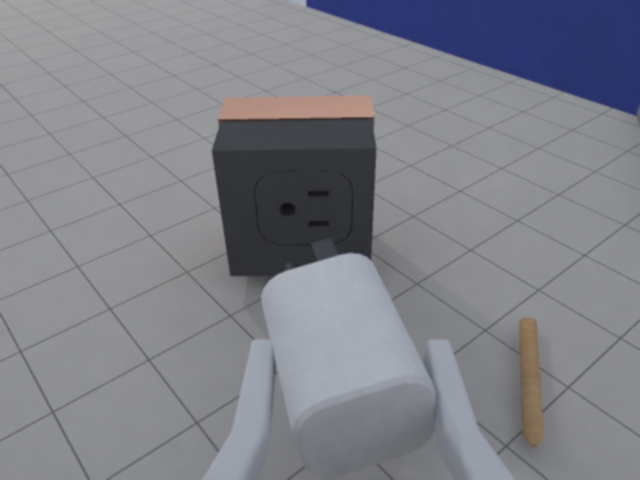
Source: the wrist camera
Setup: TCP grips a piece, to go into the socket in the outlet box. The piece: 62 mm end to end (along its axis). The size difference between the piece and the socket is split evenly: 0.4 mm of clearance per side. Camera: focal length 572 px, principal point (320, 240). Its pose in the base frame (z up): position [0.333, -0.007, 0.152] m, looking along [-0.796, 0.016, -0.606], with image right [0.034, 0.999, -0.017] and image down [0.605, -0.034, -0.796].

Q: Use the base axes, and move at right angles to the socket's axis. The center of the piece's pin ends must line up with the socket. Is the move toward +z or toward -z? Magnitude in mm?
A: -z, 1.7 mm
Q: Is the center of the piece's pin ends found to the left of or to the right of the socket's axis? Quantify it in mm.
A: Right, 2.0 mm
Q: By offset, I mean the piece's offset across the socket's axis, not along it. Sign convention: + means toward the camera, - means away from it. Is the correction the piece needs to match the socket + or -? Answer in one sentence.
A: The correction is -.
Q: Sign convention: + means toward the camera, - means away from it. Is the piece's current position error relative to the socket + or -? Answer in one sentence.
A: The error is +.
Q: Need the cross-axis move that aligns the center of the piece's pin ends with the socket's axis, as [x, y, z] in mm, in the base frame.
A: [-0.1, -2.1, -1.7]
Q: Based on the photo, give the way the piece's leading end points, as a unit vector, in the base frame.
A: [-0.98, -0.20, 0.01]
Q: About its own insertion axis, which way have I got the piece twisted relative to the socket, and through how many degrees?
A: Counterclockwise, through 9.2 degrees.
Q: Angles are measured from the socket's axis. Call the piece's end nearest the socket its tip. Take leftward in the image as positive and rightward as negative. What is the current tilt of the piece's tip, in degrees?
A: 13.7°
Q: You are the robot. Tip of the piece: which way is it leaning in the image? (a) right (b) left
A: b
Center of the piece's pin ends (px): (308, 261)
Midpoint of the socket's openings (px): (304, 209)
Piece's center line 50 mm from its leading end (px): (354, 391)
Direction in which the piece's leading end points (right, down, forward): [-0.24, -0.59, 0.77]
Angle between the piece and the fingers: 13.7 deg
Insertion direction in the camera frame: [0.00, -0.61, 0.80]
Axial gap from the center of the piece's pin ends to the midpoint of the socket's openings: 31.0 mm
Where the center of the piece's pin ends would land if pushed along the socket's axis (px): (309, 205)
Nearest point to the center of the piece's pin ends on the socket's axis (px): (301, 266)
